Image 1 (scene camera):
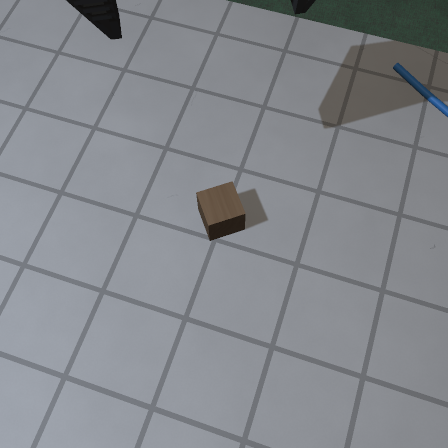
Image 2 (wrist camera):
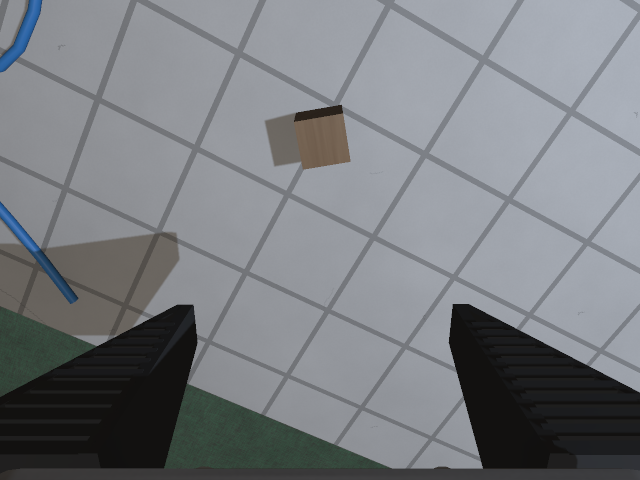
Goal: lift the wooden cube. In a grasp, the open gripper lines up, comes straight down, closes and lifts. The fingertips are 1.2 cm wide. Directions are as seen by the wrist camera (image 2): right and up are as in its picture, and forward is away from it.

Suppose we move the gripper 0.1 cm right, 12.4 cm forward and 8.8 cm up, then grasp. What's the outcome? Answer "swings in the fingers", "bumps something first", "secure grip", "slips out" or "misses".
secure grip

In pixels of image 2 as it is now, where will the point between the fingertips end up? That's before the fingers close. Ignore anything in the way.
[323, 108]

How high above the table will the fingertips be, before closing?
0.5 cm
